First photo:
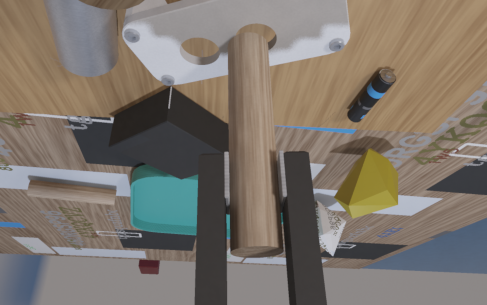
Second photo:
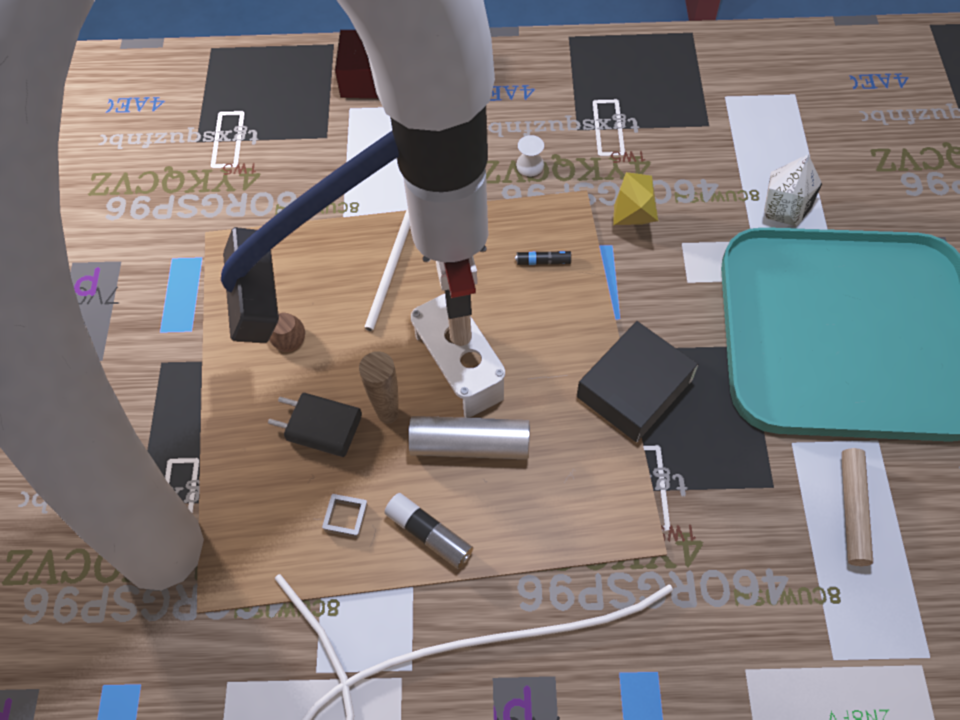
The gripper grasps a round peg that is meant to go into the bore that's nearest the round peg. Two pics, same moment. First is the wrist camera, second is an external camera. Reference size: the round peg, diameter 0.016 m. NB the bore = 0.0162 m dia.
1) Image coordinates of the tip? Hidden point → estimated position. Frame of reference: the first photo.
[247, 47]
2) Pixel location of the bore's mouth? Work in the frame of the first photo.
[255, 39]
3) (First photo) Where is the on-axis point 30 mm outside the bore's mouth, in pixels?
[256, 103]
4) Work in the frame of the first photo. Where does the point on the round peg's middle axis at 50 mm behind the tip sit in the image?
[252, 160]
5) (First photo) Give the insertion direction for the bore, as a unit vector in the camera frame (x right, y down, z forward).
[0.01, -0.89, 0.45]
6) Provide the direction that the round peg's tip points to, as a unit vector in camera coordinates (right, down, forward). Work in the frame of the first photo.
[-0.03, -0.89, 0.46]
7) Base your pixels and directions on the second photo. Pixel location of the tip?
[461, 336]
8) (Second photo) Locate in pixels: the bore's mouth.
[455, 334]
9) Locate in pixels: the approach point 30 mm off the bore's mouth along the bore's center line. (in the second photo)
[453, 312]
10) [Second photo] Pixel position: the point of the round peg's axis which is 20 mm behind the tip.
[459, 321]
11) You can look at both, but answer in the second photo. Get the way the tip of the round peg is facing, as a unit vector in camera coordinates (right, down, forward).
[0.03, 0.51, 0.86]
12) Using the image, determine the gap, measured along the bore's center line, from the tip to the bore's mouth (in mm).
0.4 mm
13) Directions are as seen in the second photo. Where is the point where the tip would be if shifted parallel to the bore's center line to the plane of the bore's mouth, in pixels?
[461, 336]
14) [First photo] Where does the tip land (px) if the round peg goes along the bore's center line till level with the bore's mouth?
[247, 46]
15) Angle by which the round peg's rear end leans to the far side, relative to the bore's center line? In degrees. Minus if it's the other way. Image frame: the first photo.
0
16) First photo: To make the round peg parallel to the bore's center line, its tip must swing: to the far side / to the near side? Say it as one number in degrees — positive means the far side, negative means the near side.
0
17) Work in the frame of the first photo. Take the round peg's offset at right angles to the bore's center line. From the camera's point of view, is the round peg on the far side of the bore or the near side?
The far side
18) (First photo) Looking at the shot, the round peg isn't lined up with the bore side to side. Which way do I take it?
Right
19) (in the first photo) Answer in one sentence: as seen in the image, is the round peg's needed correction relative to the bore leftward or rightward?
Its needed correction is rightward.
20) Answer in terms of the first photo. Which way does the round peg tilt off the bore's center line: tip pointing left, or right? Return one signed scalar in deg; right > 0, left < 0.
-2
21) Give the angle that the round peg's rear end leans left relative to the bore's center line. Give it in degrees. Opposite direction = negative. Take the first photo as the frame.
-2
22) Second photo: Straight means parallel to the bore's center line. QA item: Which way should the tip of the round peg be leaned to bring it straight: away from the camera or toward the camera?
The tip should be leaned 2° away from the camera.
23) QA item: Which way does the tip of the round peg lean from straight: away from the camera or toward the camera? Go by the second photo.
The tip leans 2° toward the camera.
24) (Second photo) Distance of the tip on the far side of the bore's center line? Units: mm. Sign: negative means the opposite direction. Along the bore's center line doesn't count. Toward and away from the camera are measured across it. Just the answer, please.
-2.6
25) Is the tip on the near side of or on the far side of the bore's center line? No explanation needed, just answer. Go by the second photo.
near side
